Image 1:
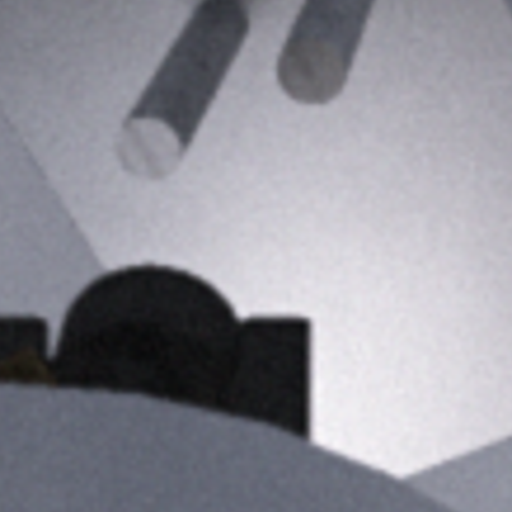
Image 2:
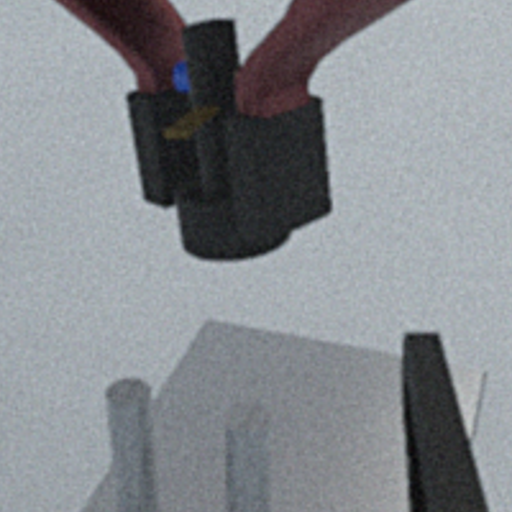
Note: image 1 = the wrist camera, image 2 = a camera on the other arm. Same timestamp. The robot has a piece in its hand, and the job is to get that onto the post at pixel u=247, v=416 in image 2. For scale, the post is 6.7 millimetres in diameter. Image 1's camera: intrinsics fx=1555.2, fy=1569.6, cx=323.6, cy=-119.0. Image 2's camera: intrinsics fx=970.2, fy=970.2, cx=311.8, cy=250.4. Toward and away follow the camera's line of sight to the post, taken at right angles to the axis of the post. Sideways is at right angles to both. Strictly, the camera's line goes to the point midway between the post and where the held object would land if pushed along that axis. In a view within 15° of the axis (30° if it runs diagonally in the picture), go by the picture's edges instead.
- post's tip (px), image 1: [148, 149]
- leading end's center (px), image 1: [152, 344]
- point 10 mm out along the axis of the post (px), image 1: [118, 200]
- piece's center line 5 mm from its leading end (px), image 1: [146, 381]
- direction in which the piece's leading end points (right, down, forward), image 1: [0.00, -0.30, 0.95]
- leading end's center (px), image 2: [237, 239]
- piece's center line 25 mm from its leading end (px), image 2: [213, 59]
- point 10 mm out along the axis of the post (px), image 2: [246, 360]
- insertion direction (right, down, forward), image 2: [-0.03, 0.86, 0.51]
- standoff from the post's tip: 24 mm
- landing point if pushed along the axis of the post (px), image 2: [239, 380]
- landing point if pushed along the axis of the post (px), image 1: [219, 196]

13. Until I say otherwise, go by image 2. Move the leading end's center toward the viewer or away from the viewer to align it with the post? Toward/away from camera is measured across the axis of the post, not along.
toward

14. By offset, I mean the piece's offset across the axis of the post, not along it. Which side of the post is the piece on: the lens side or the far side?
the far side

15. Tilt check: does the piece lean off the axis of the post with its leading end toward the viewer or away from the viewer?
toward

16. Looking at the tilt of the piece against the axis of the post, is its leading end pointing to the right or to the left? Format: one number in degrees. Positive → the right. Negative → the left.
6

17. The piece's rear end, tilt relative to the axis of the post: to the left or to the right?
left

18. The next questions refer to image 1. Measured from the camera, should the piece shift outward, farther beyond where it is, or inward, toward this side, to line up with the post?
Inward
